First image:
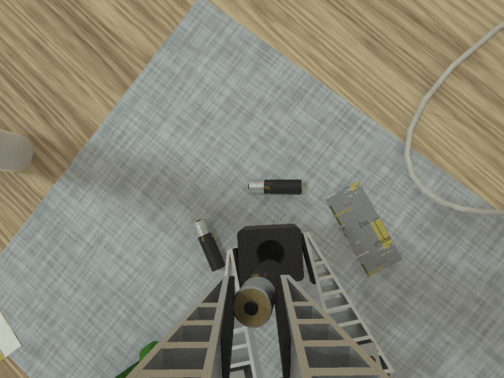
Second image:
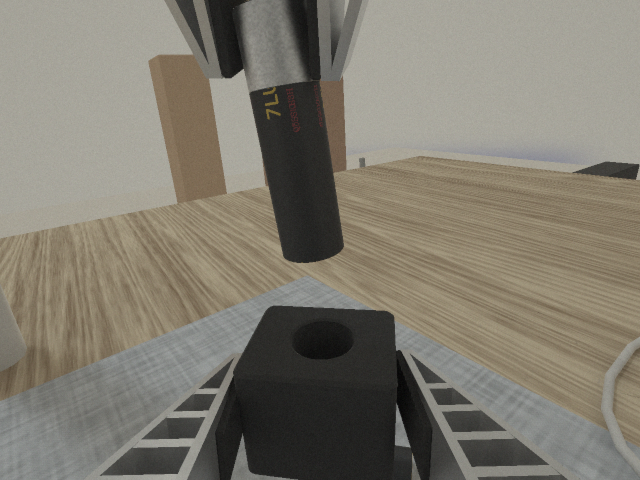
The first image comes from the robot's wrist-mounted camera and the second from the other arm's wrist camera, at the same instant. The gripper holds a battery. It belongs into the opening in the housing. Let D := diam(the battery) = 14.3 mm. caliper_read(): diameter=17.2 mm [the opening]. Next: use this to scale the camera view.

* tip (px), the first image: (270, 273)
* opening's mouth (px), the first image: (270, 254)
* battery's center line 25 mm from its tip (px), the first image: (262, 287)
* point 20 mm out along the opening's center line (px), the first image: (270, 260)
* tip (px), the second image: (313, 251)
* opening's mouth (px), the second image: (322, 337)
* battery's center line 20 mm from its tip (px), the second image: (298, 165)
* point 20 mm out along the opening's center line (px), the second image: (319, 270)
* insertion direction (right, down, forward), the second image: [0.04, 0.93, 0.36]
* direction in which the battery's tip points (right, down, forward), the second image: [0.16, 0.93, 0.34]
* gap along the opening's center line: 27.4 mm
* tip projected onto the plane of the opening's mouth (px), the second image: (319, 348)
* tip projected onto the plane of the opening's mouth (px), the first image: (270, 262)
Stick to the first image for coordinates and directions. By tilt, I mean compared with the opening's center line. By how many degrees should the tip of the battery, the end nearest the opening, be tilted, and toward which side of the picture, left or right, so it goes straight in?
7° to the left
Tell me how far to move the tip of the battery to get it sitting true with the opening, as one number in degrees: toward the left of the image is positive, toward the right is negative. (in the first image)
7°
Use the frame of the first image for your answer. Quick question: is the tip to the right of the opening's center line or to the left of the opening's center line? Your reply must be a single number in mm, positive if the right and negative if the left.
0.1
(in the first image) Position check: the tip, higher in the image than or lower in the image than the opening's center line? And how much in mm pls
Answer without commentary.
4.9 mm lower
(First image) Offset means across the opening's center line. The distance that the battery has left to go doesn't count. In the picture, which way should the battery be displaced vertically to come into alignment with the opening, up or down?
Up
